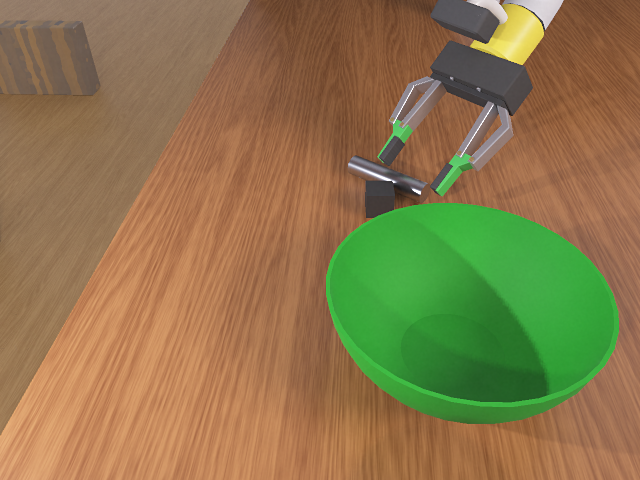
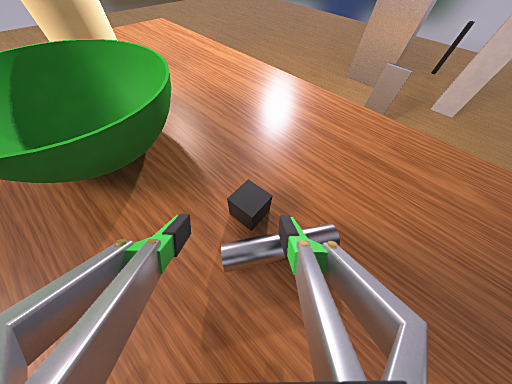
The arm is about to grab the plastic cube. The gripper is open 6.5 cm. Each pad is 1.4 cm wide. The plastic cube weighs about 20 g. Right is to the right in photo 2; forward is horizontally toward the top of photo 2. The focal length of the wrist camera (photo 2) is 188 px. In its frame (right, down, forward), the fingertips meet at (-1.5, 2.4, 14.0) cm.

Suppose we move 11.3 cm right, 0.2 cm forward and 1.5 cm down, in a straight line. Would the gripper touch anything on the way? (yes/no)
yes

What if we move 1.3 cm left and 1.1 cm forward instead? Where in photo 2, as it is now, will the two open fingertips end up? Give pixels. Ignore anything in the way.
(176, 211) and (260, 212)

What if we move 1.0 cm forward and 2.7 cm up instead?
(183, 191) and (283, 193)

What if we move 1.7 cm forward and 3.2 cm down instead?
(202, 221) and (272, 222)

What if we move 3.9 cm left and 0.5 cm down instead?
(140, 226) and (227, 227)

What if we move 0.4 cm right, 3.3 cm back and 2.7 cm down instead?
(196, 279) and (281, 279)

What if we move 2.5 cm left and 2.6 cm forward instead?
(165, 194) and (245, 195)
